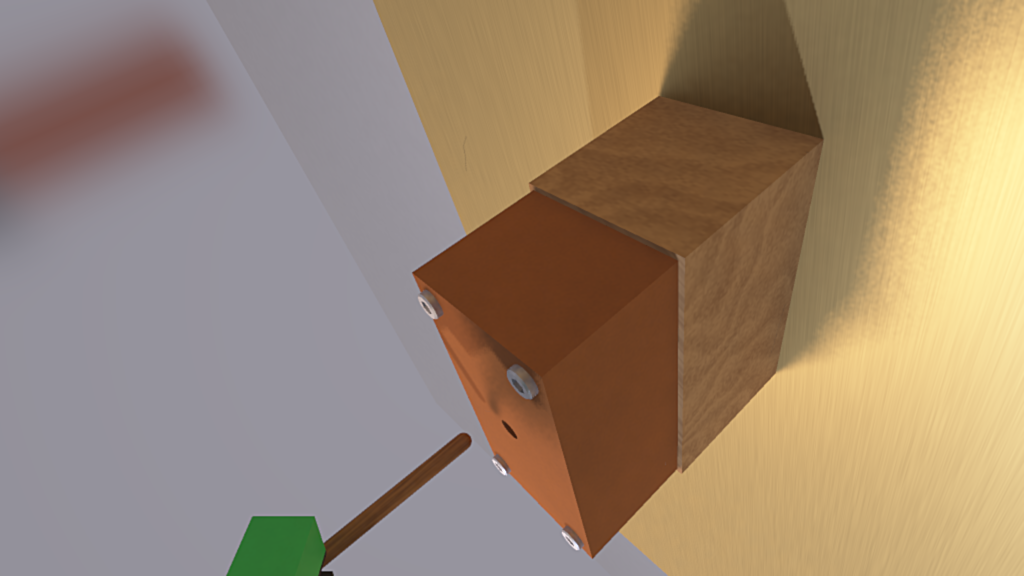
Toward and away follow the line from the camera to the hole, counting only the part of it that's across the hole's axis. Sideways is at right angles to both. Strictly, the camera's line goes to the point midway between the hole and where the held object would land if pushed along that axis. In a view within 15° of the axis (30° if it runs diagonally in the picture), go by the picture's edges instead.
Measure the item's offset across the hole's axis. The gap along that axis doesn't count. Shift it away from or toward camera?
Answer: Toward

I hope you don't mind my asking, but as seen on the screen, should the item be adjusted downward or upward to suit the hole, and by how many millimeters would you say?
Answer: Downward, 4.9 mm
